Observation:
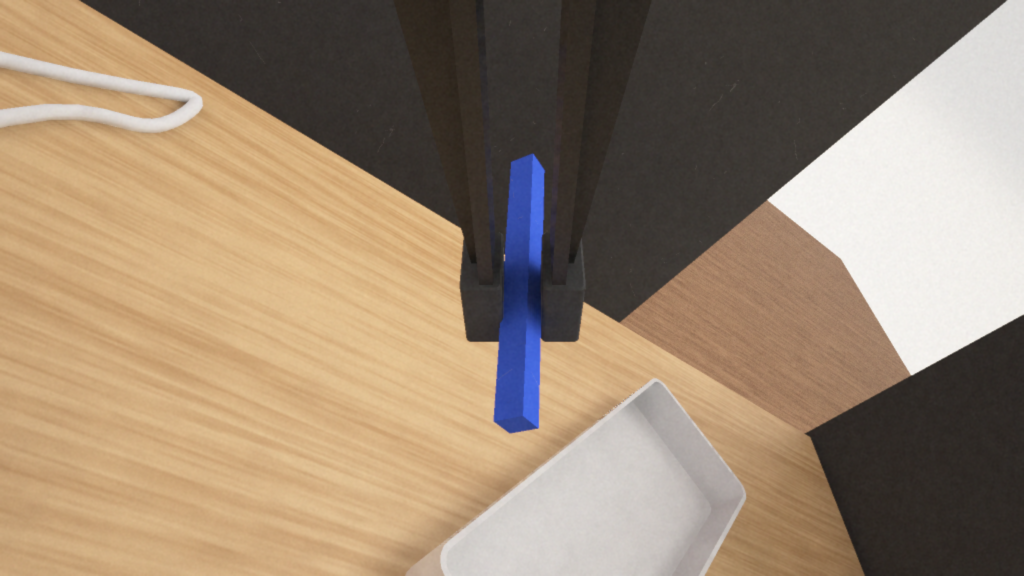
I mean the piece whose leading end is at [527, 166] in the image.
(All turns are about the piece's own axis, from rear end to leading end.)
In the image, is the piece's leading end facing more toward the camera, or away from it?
Away
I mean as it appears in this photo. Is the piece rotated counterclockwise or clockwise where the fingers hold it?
Counterclockwise
